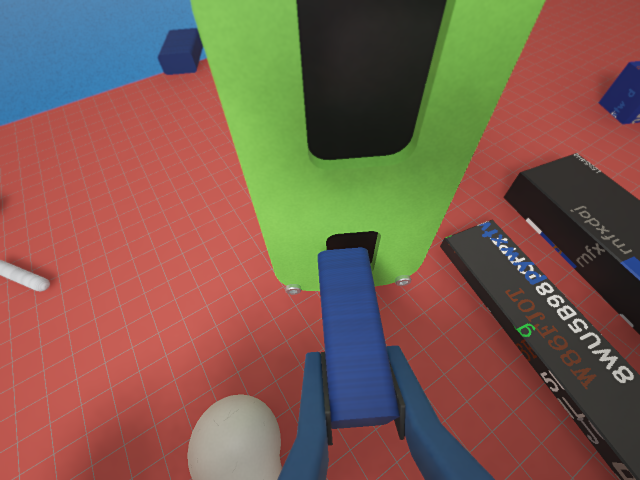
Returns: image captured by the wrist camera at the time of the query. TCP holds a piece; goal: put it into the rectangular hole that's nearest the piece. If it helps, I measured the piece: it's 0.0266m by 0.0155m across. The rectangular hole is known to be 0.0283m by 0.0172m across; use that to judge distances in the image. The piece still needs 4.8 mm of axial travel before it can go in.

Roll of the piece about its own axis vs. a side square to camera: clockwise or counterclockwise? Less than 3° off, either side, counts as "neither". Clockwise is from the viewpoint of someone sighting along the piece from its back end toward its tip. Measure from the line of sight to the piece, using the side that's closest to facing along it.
Clockwise

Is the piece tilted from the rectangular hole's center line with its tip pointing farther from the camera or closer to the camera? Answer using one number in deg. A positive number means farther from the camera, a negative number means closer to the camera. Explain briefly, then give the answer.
Tip at (341, 270)
30 mm back along its center line: (354, 365)
If it were straight, that would be at (354, 365)
The difference has a component of 0.0 px closer to the camera
At about 0.83 px/mm, that's 0.0 / 0.83 = 0.0 mm
Its back end leans asin(0.0 / 30) = 0° that way
Answer: 0

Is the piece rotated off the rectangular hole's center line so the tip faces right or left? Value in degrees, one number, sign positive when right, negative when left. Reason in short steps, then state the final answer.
Tip at (341, 270)
30 mm back along its center line: (354, 365)
If it were straight, that would be at (354, 365)
The difference has a component of 0.0 px left
At about 3.62 px/mm, that's 0.0 / 3.62 = 0.0 mm
Its back end leans asin(0.0 / 30) = 0° that way
Answer: 0

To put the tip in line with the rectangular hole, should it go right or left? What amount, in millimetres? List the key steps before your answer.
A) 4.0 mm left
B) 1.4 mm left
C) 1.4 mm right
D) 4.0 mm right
Tip at (341, 270), rectangular hole at (351, 256)
Gap along the axis ≈ 4.8 mm
Pushed straight in, it lands at (340, 258)
Its miss has a component of 11.8 px left
Scale that way ≈ 2.95 px/mm
Offset = 11.8 / 2.95 = 4.0 mm
Answer: D

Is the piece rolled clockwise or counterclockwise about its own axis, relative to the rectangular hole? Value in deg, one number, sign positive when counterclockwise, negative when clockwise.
0

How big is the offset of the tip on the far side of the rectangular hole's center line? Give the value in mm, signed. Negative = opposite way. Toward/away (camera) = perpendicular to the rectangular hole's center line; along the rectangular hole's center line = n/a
0.0

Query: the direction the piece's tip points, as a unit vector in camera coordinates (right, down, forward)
[-0.07, -0.82, 0.58]

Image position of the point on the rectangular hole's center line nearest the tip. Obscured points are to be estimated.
(353, 268)
